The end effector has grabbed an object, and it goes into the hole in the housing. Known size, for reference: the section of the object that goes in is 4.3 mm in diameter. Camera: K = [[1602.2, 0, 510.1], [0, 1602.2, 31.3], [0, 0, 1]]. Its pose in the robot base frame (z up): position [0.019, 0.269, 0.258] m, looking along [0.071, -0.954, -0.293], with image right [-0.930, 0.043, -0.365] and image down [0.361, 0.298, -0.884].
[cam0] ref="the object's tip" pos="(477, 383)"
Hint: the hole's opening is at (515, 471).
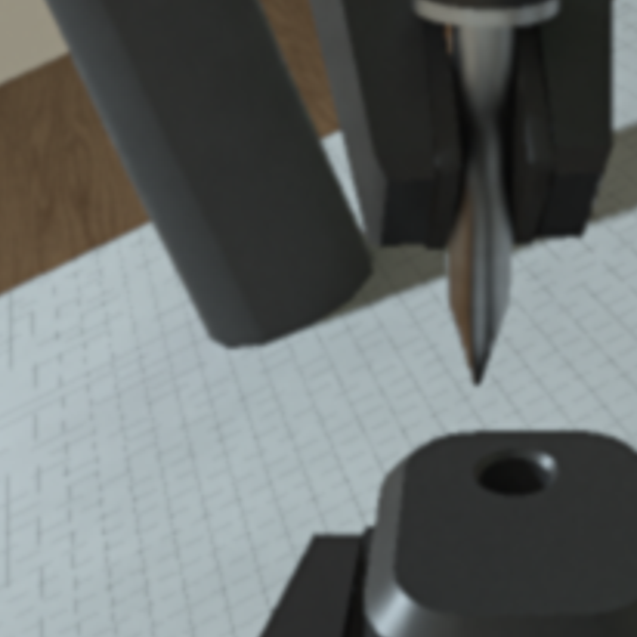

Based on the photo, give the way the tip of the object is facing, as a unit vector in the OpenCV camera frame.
[-0.02, 0.95, 0.30]

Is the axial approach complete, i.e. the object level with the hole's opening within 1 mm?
No

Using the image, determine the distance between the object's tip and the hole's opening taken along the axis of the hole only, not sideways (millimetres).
10.7 mm

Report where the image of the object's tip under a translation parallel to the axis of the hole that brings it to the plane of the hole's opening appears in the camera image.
(480, 518)

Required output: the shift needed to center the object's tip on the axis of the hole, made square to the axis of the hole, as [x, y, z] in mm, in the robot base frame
[-2.6, -5.6, -1.0]

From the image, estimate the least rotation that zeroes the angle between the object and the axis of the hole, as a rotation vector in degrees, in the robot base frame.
[0, 2, 0]

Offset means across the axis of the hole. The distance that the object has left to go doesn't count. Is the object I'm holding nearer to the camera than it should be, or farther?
It's nearer than it should be.

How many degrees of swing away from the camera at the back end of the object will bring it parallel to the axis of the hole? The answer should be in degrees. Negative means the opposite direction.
0.3

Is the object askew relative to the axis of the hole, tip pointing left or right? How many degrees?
Left, 2.2°

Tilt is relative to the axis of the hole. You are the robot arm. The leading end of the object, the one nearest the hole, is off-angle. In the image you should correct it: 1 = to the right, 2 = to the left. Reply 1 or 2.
1

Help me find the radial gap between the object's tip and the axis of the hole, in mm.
6.3 mm
